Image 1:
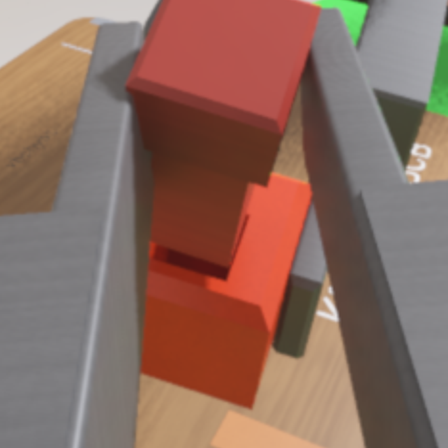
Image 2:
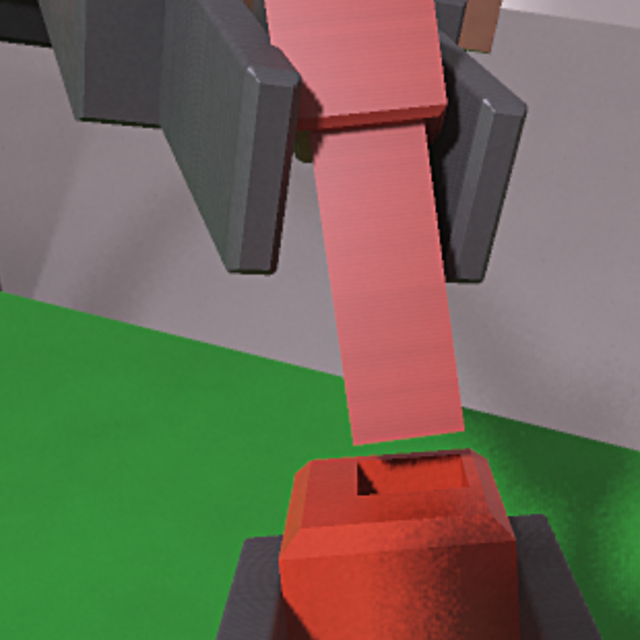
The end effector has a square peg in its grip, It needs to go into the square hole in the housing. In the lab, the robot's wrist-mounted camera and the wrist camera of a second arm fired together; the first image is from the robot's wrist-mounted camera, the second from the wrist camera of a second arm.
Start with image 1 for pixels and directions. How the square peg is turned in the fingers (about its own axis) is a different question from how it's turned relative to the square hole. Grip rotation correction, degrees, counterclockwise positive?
+21°

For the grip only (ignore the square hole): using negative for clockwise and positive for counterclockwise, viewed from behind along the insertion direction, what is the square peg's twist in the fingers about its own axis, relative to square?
-21°

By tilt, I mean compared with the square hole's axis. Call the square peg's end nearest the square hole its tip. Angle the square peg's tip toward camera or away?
toward

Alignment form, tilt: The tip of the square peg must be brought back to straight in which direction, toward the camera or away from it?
The tip must be brought back 14° toward the camera.

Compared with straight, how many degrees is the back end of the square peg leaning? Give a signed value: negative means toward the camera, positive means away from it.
-14°
